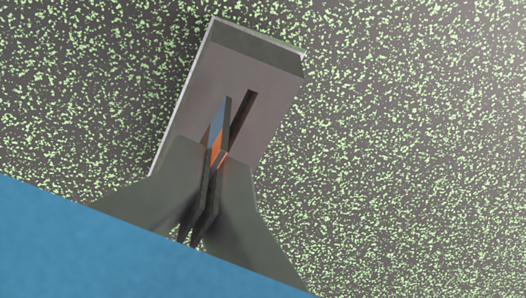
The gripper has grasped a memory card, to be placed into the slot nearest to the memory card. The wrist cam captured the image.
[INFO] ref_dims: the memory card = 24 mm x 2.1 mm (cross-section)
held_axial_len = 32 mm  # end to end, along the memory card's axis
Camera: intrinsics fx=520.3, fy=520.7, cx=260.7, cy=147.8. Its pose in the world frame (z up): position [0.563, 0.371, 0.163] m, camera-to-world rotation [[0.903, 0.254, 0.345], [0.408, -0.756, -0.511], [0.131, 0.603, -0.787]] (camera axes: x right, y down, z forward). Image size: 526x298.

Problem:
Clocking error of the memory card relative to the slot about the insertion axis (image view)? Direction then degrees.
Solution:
CW 5 deg
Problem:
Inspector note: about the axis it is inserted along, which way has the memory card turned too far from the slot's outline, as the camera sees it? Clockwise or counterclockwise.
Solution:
clockwise
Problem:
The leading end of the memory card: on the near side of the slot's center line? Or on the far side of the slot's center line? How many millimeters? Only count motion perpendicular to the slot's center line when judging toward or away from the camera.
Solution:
1 mm to the near side
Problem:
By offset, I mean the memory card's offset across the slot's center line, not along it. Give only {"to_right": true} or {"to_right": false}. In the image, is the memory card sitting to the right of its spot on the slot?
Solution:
{"to_right": false}
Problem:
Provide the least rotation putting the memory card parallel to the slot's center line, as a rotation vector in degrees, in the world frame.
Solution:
[3, 1, 0]
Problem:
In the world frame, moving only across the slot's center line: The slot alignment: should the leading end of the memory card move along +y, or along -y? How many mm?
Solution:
1 mm +y
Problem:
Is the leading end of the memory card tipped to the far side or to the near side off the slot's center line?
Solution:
far side
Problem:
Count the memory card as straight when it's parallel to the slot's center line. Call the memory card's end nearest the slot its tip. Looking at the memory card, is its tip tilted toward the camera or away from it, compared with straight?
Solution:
away
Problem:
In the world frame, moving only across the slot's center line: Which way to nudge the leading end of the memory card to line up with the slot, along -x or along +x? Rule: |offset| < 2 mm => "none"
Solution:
+x
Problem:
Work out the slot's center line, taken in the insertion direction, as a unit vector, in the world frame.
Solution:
[0.13, 0.00, -0.99]
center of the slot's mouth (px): [237, 122]
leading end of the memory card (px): [212, 126]
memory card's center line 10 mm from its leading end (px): [209, 142]
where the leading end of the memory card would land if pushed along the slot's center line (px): [213, 116]
